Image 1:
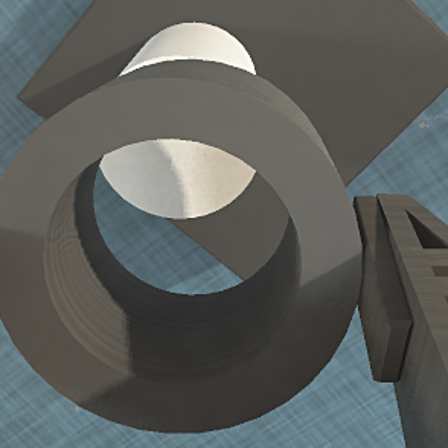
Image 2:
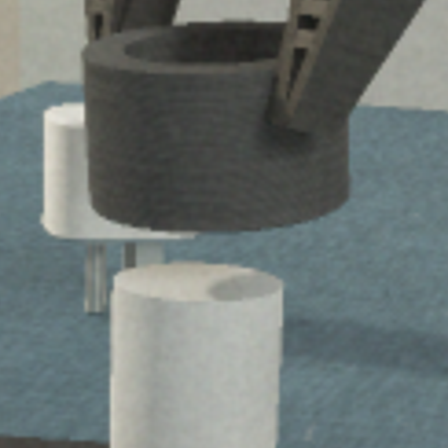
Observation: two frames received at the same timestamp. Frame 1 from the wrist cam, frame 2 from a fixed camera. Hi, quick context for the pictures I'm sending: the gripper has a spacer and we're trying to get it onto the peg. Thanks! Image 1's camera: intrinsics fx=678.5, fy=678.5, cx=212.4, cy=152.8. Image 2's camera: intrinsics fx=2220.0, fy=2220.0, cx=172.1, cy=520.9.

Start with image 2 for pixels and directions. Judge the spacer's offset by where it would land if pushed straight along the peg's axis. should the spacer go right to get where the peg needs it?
no
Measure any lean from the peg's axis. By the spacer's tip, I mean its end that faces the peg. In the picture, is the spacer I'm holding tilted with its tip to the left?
No
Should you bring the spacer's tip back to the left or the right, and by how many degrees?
The left, 4°
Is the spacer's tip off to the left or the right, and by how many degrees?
The right, 4°
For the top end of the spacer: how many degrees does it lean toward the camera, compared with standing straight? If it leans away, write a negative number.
+4°
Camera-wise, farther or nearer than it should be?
Farther
